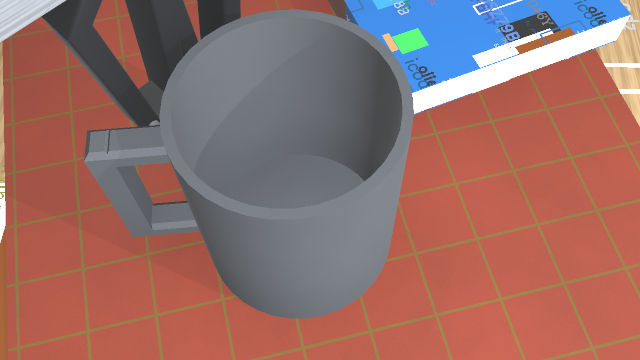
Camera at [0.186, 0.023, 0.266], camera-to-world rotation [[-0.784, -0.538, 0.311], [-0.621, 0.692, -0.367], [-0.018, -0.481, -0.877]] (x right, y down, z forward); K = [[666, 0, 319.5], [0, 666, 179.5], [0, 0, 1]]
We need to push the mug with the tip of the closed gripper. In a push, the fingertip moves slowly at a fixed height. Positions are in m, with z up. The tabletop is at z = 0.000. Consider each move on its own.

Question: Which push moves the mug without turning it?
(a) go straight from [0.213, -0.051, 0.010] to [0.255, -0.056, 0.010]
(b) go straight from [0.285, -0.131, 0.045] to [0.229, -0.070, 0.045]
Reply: (a)

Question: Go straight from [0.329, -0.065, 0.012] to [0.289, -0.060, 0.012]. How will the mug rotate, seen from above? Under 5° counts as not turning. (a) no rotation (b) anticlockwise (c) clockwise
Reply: a

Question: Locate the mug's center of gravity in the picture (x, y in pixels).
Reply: [279, 187]

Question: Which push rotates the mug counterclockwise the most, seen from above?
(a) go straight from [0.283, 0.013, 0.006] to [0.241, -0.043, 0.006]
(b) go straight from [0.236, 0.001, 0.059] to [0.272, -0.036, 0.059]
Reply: (a)
